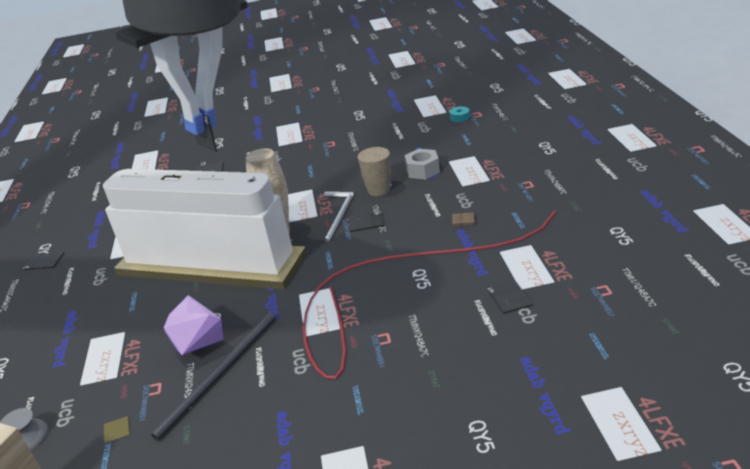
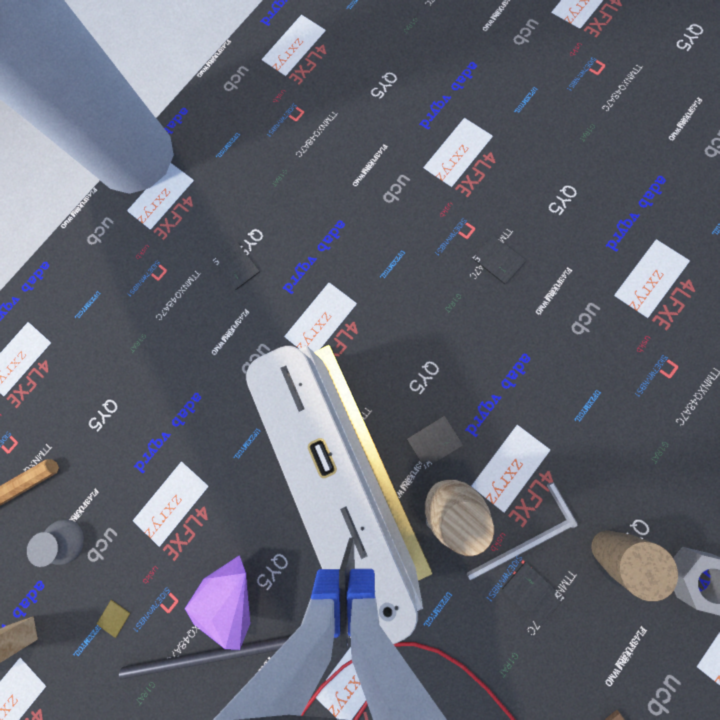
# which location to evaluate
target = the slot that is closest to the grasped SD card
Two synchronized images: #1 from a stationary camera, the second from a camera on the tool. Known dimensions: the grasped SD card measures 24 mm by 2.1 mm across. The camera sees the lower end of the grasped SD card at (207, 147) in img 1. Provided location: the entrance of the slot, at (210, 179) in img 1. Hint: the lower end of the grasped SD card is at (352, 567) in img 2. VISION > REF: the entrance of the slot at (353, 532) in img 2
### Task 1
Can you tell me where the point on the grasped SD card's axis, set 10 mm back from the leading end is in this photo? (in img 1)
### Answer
(204, 137)
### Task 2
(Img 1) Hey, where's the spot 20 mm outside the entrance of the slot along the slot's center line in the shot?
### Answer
(204, 158)
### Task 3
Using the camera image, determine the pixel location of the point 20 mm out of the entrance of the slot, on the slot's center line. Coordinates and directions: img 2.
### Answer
(349, 545)
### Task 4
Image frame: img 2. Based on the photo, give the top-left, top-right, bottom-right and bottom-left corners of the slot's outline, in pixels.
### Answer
(339, 508), (346, 505), (368, 556), (361, 559)
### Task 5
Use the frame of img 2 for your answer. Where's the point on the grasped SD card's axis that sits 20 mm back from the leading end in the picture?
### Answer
(346, 591)
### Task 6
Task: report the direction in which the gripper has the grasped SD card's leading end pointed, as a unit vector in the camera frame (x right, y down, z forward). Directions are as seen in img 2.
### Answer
[0.08, 0.09, 0.99]
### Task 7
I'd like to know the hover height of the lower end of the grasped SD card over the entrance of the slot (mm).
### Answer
30
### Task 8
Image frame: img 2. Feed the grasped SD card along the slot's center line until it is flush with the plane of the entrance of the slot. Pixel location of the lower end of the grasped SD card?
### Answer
(357, 544)
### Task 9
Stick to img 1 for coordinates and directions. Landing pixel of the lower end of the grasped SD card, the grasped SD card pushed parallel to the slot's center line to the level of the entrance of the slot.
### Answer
(216, 179)
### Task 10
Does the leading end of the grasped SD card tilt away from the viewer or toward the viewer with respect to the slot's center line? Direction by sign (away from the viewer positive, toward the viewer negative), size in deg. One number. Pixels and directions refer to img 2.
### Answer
-4
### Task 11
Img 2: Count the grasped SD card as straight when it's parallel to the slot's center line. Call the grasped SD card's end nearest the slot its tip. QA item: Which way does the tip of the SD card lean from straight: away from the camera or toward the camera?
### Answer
The tip leans 4° toward the camera.
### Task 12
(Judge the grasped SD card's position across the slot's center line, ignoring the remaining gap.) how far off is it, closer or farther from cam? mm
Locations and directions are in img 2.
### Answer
farther, 5 mm
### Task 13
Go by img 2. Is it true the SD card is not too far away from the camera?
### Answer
No
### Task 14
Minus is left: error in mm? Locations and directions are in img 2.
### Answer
4 mm
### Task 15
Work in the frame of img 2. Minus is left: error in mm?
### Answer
4 mm
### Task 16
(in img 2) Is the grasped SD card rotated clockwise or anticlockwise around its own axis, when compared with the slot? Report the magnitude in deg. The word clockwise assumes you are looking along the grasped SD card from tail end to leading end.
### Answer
23° clockwise
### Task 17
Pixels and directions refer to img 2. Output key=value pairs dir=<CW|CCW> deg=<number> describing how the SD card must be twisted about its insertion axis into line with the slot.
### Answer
dir=CCW deg=23
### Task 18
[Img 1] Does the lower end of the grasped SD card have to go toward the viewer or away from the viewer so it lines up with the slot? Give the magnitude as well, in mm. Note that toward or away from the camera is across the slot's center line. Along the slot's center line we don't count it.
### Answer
4 mm away
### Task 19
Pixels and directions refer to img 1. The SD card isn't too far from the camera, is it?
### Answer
No, it isn't.
